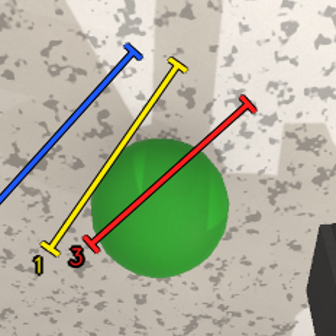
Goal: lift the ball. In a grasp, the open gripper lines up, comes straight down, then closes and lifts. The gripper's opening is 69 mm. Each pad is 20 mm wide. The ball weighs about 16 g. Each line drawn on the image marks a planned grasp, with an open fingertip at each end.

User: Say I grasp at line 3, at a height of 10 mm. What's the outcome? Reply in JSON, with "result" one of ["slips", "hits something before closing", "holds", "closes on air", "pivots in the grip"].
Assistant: {"result": "holds"}
